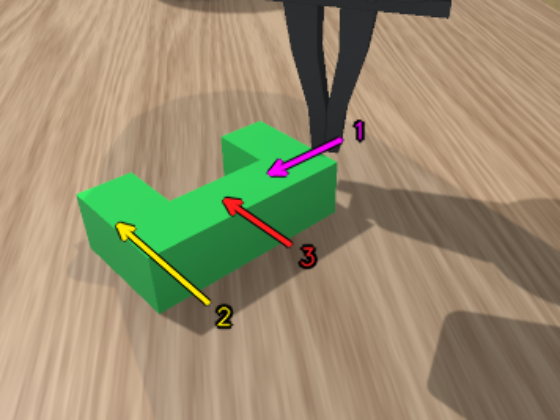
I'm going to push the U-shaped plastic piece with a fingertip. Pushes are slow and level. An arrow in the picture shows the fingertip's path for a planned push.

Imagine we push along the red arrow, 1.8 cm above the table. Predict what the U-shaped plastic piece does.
It slides along with almost no turn.
